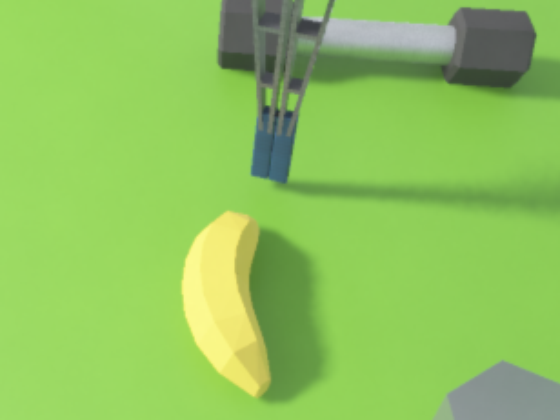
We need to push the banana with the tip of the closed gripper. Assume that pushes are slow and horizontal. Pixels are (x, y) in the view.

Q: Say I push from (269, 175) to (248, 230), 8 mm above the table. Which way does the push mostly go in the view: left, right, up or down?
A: down

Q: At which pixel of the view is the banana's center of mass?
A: (224, 288)

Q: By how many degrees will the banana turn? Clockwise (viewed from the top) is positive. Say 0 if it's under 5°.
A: 0
